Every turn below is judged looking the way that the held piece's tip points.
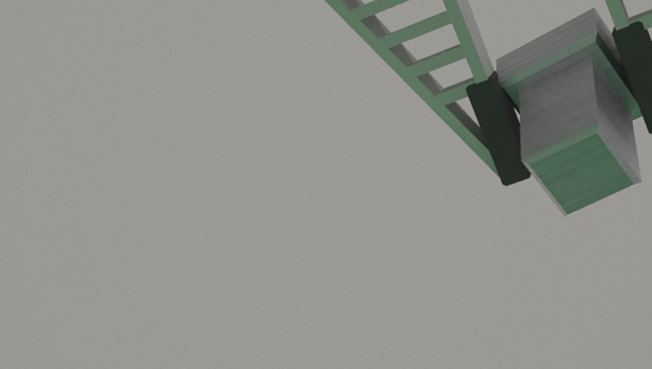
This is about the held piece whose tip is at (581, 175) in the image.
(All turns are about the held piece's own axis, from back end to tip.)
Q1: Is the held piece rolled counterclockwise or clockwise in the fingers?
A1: clockwise
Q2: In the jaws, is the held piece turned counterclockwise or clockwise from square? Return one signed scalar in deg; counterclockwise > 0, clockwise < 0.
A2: -10
